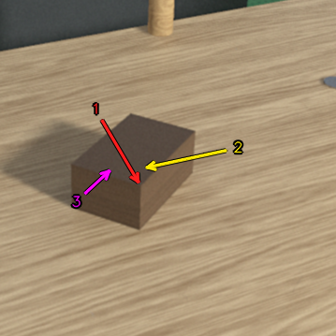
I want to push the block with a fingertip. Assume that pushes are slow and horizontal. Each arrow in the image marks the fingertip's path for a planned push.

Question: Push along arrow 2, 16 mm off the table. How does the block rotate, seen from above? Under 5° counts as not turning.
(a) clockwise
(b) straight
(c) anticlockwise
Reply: c
